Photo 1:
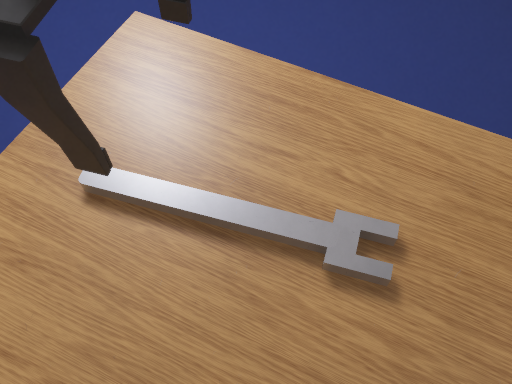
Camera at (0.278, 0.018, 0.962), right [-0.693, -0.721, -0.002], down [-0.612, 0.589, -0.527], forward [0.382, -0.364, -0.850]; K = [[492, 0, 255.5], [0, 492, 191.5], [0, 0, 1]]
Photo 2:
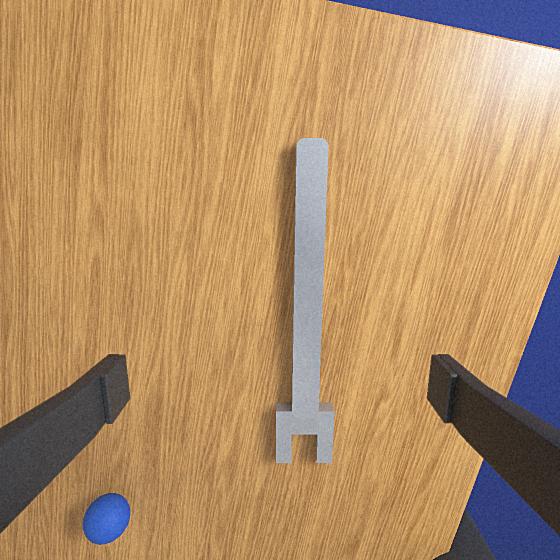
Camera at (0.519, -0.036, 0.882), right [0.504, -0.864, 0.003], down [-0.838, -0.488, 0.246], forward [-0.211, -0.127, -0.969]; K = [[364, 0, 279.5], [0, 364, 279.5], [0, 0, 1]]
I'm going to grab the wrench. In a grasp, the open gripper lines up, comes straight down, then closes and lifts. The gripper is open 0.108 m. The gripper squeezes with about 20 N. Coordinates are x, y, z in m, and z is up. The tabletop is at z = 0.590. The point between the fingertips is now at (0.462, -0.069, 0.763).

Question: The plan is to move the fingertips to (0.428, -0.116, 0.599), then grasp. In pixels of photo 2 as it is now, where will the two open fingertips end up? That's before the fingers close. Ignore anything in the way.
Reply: (242, 334) and (372, 334)

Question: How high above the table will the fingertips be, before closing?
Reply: 0.009 m

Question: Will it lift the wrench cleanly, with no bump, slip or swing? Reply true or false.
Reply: true
